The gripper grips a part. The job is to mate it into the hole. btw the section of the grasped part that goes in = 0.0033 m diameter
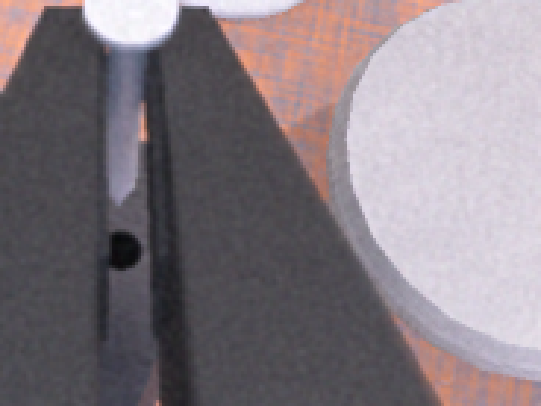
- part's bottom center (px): [117, 203]
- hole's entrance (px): [120, 250]
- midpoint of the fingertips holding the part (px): [125, 46]
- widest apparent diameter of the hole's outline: 44 px
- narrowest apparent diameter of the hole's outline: 40 px
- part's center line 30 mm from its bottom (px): [129, 35]
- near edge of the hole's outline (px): [119, 270]
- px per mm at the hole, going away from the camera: 8.3
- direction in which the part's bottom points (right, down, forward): [-0.02, 0.58, 0.81]
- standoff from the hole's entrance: 9.2 mm
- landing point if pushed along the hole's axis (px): [114, 240]
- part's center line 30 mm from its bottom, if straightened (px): [129, 35]
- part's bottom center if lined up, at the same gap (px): [123, 213]

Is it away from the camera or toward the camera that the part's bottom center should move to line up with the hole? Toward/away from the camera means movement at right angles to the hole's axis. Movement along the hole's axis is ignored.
toward

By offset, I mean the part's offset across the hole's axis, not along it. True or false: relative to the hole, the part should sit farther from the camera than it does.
False
